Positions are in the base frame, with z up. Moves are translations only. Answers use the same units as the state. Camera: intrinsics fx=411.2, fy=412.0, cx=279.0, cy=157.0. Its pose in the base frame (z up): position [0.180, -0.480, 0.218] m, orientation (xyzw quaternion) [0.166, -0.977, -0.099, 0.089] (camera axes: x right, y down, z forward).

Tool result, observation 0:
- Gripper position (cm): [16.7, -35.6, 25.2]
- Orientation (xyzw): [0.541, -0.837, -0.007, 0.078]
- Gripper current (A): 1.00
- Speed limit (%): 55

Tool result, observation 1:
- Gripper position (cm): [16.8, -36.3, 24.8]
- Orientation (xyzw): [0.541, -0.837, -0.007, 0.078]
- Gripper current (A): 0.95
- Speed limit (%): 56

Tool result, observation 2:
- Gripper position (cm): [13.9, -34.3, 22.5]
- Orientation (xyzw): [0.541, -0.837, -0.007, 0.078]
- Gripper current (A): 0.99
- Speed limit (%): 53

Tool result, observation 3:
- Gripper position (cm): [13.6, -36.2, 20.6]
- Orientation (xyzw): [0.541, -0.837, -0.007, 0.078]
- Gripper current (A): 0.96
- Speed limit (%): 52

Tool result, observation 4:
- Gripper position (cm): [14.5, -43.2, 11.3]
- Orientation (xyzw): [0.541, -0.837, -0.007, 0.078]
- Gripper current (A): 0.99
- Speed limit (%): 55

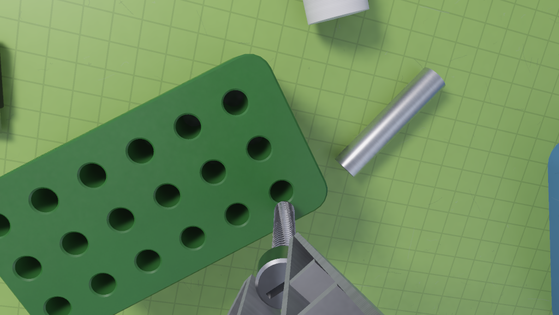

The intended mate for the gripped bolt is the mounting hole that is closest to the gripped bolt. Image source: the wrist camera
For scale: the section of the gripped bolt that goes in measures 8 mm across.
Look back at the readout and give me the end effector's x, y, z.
[14.5, -43.2, 11.3]

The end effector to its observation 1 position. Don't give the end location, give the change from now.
[2.3, 6.9, 13.5]

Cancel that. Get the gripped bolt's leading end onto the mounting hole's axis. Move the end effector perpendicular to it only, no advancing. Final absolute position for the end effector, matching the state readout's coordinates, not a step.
[14.8, -43.8, 11.3]

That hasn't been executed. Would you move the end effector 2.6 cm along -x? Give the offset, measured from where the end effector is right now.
[-2.6, 0.0, 0.0]
